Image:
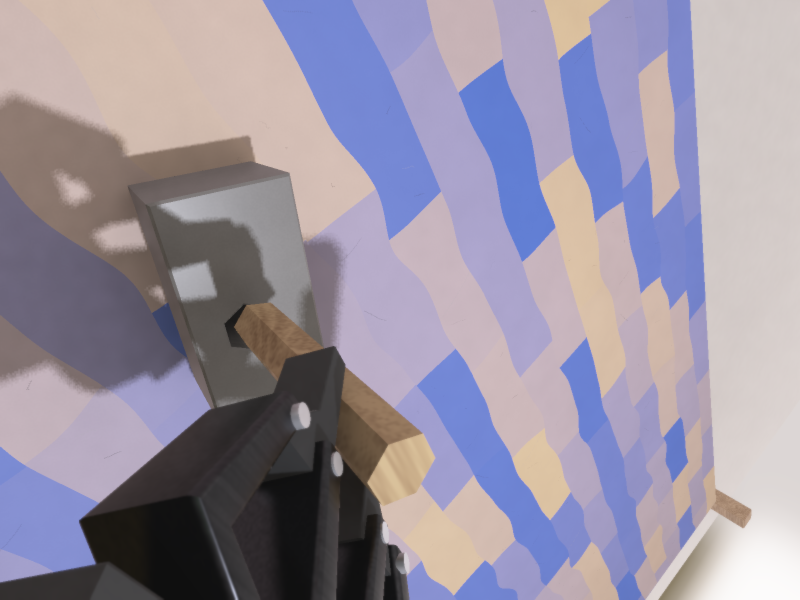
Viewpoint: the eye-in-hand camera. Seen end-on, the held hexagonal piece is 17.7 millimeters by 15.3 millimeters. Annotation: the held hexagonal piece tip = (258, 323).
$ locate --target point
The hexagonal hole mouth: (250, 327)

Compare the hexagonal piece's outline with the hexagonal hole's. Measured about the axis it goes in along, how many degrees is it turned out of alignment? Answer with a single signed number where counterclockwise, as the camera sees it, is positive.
+16.4 degrees
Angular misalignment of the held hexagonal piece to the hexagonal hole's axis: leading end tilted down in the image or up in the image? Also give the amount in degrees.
Down, 1.3°
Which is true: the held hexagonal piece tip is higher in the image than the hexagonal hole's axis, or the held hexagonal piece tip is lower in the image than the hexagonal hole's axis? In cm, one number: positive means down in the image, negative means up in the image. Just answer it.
-0.75
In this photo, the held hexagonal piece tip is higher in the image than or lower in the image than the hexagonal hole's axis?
Higher
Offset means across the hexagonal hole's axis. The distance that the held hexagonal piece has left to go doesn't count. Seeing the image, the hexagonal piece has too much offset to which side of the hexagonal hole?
The left
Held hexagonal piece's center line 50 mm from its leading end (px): (317, 383)
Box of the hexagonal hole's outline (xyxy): [225, 305, 273, 349]
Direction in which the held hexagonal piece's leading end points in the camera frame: [-0.56, -0.30, 0.77]
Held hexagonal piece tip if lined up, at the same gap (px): (263, 341)
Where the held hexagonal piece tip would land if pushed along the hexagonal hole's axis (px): (246, 310)
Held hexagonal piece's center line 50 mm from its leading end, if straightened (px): (319, 386)
